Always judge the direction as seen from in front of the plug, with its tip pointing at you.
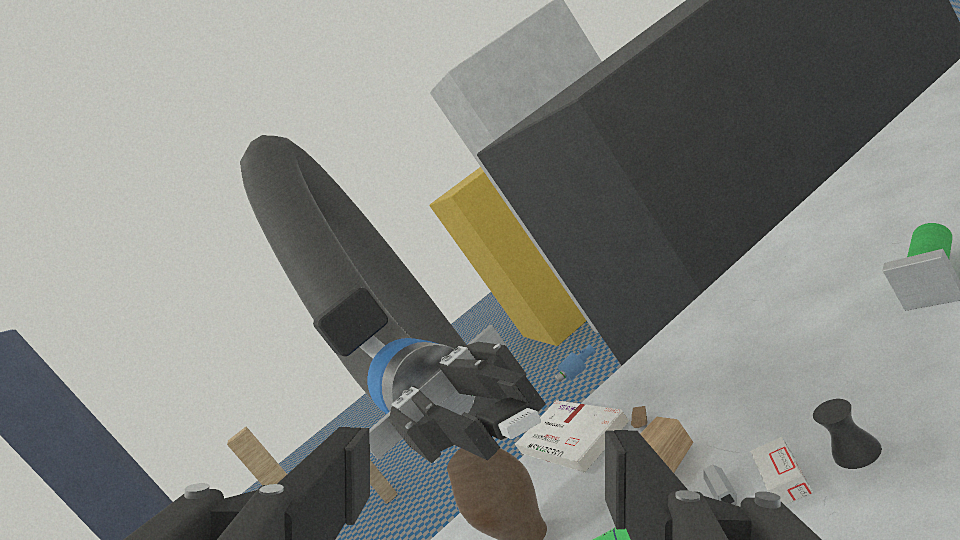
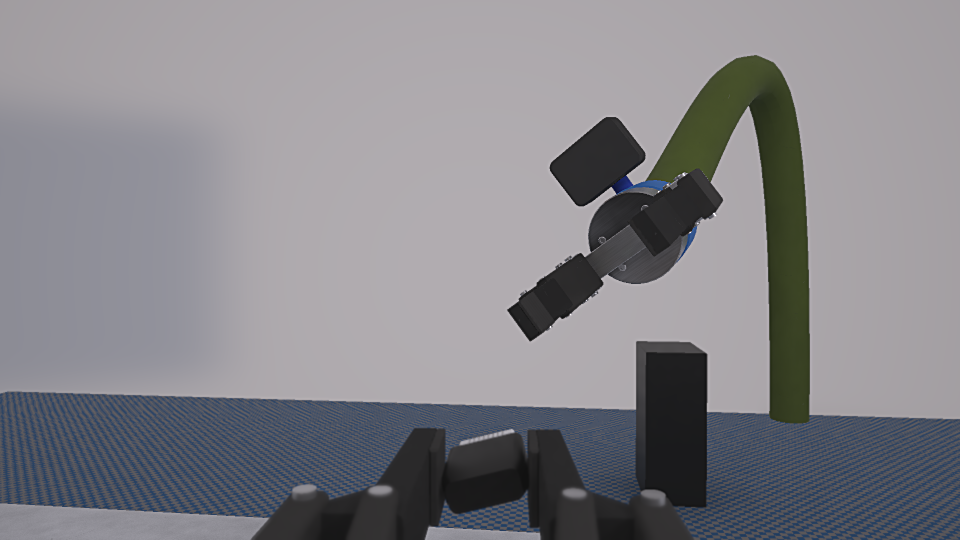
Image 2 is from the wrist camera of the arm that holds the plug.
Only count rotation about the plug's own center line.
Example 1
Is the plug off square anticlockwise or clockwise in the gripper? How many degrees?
clockwise, 14 degrees
